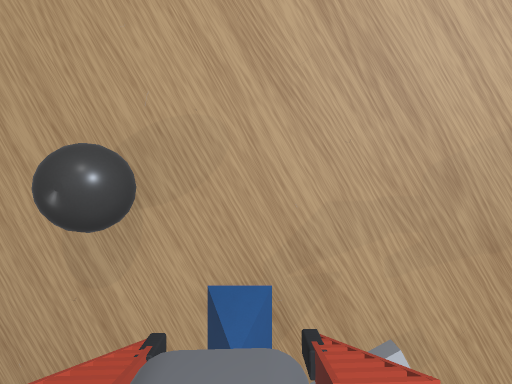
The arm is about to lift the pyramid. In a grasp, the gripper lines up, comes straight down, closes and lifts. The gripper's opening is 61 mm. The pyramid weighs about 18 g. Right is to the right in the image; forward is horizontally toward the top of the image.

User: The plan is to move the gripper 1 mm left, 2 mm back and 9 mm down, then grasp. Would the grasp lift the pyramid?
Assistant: Yes.
